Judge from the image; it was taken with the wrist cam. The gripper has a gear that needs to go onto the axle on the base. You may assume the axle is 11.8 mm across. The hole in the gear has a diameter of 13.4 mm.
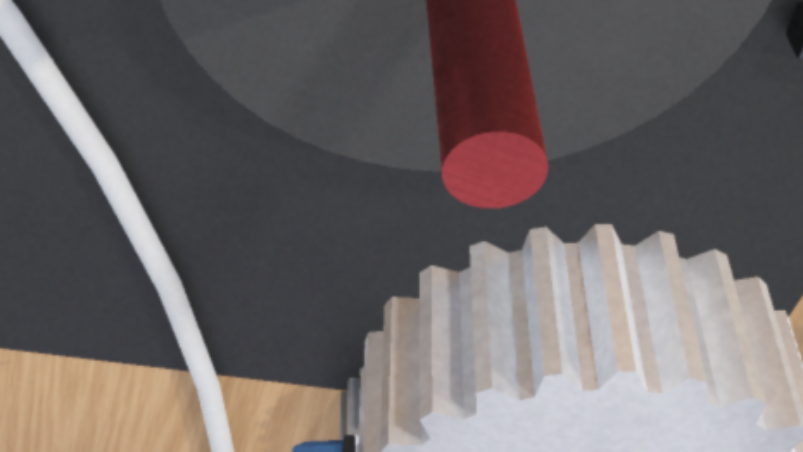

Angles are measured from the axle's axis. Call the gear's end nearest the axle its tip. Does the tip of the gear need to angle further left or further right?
Further left
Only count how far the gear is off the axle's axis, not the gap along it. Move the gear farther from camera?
Yes
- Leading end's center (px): [575, 372]
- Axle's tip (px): [495, 170]
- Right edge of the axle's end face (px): [547, 163]
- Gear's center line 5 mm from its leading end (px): [581, 422]
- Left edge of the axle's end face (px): [442, 178]
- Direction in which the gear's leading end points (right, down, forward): [0.02, -0.57, 0.82]
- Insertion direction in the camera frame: [-0.03, -0.57, 0.82]
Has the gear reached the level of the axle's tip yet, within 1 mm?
No
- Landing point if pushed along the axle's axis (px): [532, 137]
